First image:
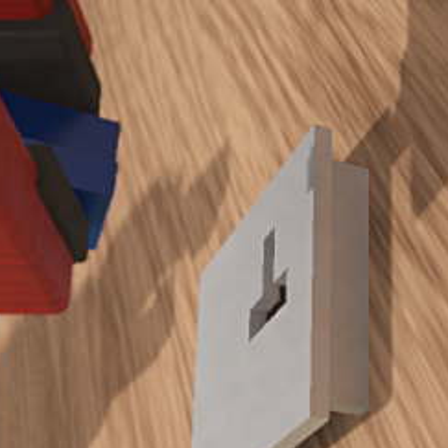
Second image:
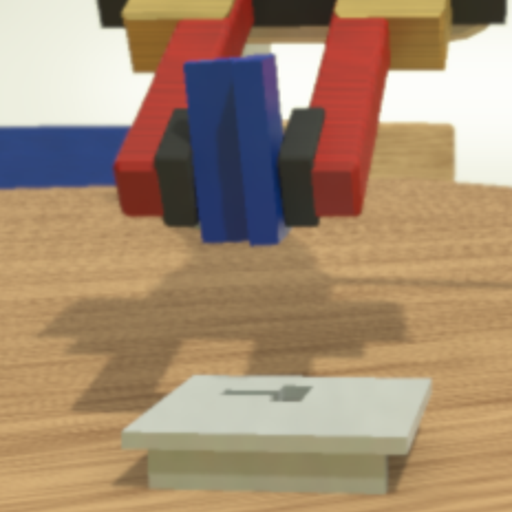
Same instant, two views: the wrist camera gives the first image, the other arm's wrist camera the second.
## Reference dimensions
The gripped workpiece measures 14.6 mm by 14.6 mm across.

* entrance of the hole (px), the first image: (268, 277)
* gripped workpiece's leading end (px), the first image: (112, 177)
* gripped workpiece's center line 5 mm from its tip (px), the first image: (73, 168)
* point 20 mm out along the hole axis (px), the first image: (133, 247)
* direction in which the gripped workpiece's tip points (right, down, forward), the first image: [0.93, 0.17, 0.33]
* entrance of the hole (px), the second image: (264, 393)
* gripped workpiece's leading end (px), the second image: (245, 240)
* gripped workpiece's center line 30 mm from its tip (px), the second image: (227, 66)
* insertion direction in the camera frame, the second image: [0.00, 0.99, 0.17]
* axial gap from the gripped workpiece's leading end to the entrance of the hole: 25.6 mm
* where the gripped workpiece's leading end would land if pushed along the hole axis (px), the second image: (247, 383)
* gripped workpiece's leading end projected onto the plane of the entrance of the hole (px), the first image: (291, 222)
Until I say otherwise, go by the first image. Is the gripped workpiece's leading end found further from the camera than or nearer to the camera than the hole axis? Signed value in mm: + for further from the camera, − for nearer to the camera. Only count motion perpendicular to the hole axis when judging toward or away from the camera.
-5.1
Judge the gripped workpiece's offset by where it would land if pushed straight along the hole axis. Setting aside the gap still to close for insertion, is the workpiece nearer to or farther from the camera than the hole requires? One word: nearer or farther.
nearer
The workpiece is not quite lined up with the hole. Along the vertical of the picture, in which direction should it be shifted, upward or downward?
Downward
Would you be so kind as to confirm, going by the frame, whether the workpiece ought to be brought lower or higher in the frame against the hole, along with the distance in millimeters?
Lower, 8.4 mm
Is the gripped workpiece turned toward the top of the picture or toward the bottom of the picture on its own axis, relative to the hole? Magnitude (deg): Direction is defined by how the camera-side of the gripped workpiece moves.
0.0°
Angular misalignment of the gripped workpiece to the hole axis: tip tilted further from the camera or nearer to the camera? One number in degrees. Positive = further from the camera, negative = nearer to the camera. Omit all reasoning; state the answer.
-6.4
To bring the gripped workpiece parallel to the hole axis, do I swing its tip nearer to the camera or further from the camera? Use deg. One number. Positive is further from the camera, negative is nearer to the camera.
6.4
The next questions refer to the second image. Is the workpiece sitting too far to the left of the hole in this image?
Yes
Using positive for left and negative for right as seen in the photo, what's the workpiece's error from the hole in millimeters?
+2.9 mm
